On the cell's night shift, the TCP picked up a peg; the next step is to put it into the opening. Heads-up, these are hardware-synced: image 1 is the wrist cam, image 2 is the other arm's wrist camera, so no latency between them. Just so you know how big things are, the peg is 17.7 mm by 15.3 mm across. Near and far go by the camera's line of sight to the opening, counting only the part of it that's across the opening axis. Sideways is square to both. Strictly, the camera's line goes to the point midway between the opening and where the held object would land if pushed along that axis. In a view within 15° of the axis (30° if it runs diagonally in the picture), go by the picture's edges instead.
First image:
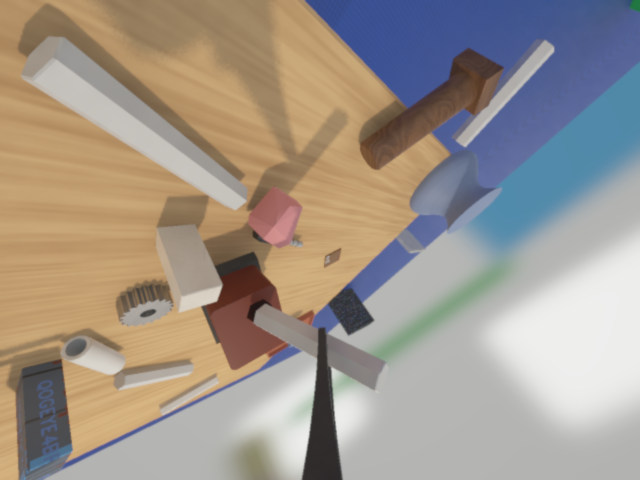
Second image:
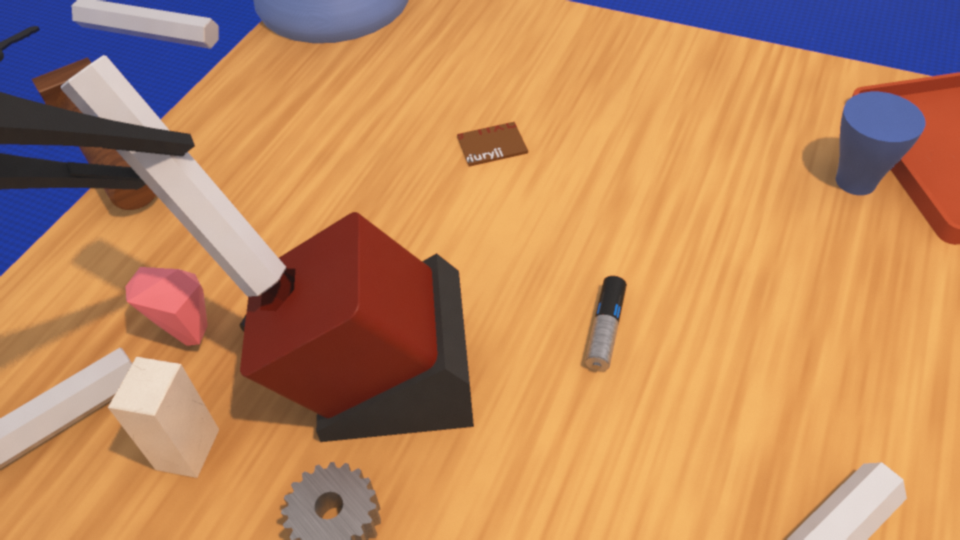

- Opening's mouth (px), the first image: [259, 311]
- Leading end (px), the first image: [262, 315]
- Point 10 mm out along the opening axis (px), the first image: [264, 318]
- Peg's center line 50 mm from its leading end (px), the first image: [317, 344]
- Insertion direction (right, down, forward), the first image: [-0.55, -0.29, 0.79]
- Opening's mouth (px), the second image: [277, 289]
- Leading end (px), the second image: [267, 282]
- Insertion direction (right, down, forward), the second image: [0.59, 0.48, 0.66]
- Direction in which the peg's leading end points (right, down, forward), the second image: [0.54, 0.74, 0.41]
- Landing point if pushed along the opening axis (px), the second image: [278, 289]
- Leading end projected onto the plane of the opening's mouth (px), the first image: [259, 311]

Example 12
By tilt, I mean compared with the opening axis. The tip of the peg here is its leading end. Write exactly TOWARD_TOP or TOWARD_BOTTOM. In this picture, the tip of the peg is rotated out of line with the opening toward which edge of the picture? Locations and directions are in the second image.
TOWARD_BOTTOM

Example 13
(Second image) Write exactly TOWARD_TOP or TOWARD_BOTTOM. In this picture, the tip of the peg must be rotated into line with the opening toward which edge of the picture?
TOWARD_TOP

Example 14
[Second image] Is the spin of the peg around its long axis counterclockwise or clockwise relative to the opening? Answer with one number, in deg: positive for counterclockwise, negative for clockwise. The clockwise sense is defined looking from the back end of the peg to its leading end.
-1

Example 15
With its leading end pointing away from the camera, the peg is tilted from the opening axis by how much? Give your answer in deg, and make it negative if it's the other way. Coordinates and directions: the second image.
-13

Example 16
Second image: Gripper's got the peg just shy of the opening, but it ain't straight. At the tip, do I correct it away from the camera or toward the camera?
Away

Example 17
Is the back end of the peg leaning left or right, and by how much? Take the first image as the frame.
Right, 19°
